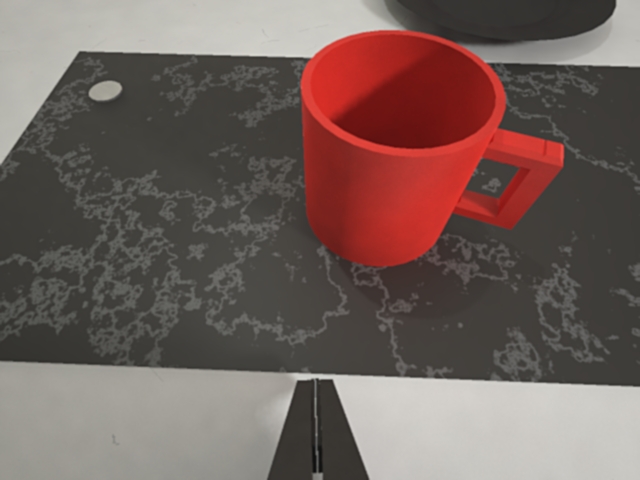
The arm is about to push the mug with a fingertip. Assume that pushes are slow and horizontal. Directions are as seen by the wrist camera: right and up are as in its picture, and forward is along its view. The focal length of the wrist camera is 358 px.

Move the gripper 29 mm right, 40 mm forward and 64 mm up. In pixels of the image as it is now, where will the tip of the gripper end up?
[374, 227]

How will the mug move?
It slides along with almost no turn.

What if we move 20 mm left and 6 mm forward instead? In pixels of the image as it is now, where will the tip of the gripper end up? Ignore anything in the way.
[265, 384]
